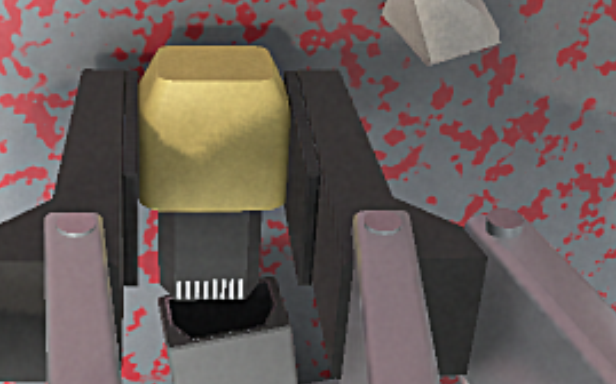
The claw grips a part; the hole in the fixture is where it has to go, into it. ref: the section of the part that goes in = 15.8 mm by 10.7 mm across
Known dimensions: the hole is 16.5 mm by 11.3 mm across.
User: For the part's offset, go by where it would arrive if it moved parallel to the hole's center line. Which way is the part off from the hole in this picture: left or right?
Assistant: left
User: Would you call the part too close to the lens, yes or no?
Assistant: No
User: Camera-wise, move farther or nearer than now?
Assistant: Nearer
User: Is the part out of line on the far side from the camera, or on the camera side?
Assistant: On the far side from the camera, 2.3 mm.
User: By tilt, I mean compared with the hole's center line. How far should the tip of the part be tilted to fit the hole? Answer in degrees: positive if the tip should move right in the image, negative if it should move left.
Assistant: +8°
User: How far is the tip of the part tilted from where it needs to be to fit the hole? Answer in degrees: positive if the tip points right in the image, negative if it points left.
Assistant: -8°
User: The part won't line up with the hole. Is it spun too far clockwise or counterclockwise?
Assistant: It's spun 6° too far clockwise.
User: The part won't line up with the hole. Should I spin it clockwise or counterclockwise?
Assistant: Spin it 6° counterclockwise.
